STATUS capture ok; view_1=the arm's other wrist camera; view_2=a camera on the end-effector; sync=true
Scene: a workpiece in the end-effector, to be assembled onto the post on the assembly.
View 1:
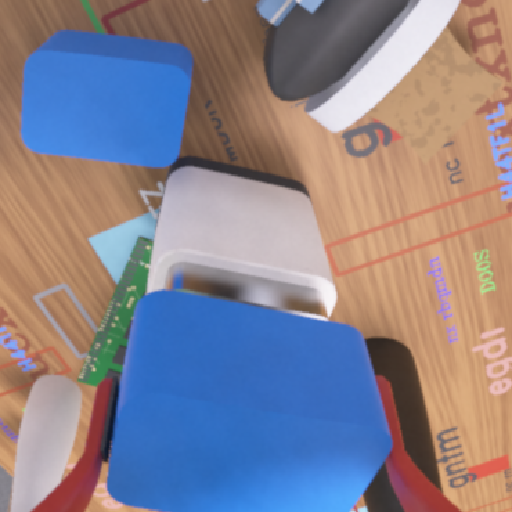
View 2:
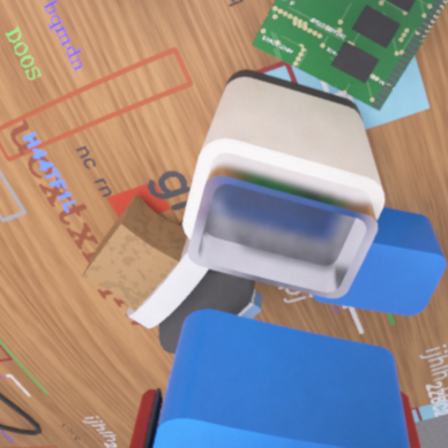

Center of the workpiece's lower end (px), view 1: [240, 365]
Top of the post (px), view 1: [239, 344]
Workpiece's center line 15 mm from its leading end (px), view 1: [243, 421]
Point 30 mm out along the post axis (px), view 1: [244, 436]
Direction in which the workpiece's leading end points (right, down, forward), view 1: [-0.03, -0.62, 0.78]
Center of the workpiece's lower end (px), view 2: [278, 374]
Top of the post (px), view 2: [280, 242]
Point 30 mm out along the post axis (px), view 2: [276, 333]
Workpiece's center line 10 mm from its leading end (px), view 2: [277, 411]
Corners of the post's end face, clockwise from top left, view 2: [207, 171], [383, 219], [342, 301], [184, 262]
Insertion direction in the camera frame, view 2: [0.03, -0.44, 0.90]
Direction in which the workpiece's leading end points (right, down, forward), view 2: [0.03, -0.44, 0.90]
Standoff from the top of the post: 26.4 mm
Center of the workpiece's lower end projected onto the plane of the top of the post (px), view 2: [281, 296]
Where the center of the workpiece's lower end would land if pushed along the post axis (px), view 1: [236, 288]

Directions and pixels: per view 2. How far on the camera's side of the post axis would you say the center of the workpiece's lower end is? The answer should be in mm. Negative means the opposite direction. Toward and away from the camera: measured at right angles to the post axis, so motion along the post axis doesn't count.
-17.0

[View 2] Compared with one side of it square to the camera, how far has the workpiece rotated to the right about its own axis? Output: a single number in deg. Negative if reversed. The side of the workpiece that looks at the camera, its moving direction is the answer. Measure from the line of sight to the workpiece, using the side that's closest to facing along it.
15

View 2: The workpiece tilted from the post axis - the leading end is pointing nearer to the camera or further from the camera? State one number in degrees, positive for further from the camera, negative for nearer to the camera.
0

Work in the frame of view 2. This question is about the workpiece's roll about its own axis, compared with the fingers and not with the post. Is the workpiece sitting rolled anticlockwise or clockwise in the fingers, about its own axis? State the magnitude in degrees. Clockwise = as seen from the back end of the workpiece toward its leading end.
16° clockwise

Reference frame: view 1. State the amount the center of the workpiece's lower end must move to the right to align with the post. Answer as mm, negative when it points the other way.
0.1
